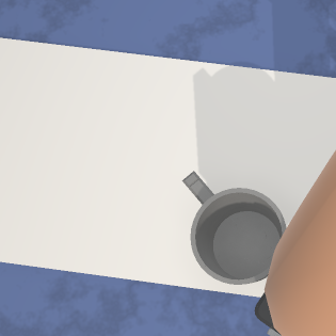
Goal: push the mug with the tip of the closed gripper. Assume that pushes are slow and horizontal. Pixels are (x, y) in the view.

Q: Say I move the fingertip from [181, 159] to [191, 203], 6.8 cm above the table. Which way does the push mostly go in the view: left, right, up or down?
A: down

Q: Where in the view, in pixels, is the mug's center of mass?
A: [238, 235]

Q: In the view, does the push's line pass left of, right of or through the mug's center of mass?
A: Left of it

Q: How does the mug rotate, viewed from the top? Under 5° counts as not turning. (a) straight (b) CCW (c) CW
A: b
